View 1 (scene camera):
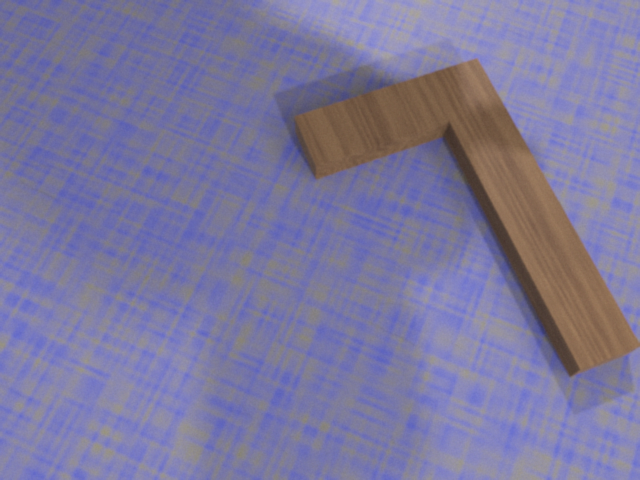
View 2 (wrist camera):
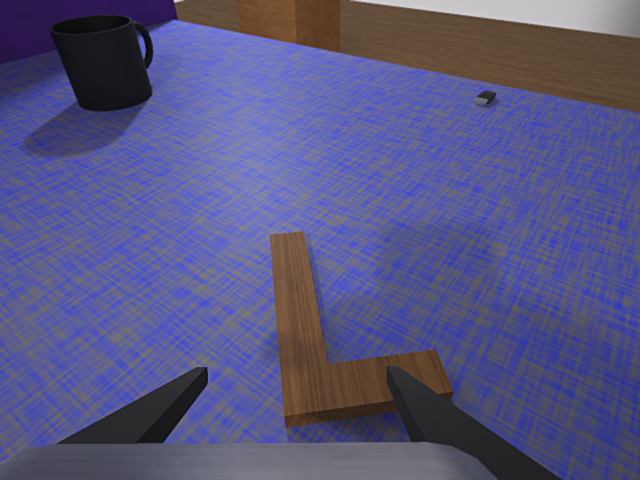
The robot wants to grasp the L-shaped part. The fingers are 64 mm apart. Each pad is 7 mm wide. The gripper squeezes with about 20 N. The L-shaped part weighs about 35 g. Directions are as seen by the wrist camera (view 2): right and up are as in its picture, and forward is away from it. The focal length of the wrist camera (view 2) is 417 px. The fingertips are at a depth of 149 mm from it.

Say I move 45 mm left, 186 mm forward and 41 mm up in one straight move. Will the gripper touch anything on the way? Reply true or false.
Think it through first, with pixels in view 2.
Path of the gripper's tip: [297, 374] to [254, 249]
Height above the table: 69 mm to -20 mm
After 125 mm, a finger hits the L-shaped part at [312, 279].
Answer: true

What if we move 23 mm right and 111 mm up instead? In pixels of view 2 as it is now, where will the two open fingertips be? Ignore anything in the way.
[272, 65] and [451, 63]

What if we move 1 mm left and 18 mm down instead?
[205, 426] and [384, 425]

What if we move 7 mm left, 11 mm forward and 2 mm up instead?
[197, 360] and [363, 359]

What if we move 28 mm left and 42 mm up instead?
[130, 258] and [309, 257]
